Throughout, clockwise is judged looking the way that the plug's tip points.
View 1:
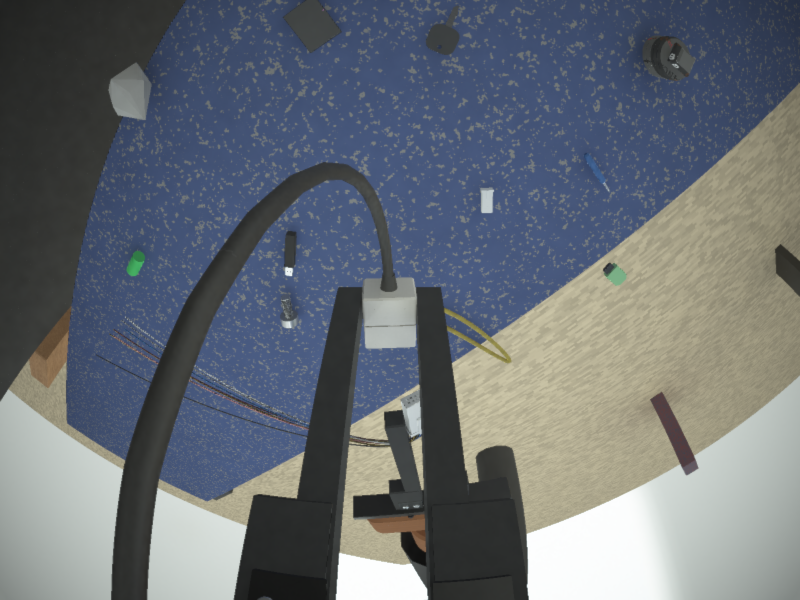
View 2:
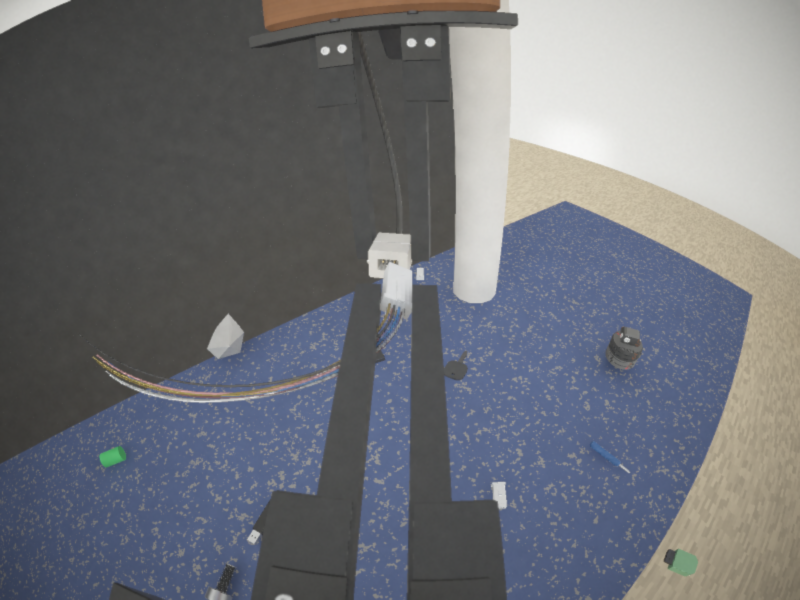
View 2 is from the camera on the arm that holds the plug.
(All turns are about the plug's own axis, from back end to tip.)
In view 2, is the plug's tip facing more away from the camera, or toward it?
away
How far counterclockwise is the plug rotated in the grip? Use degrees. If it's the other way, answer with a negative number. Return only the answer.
-23.9
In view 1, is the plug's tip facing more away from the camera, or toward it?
toward
